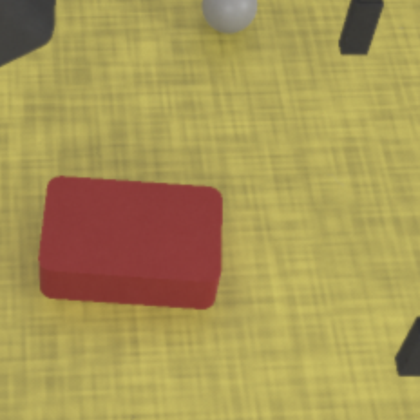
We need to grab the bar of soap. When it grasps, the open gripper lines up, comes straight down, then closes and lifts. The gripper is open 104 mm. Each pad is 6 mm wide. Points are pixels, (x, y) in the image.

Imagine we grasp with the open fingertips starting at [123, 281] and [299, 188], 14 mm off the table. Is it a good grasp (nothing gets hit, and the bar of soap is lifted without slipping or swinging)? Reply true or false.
false
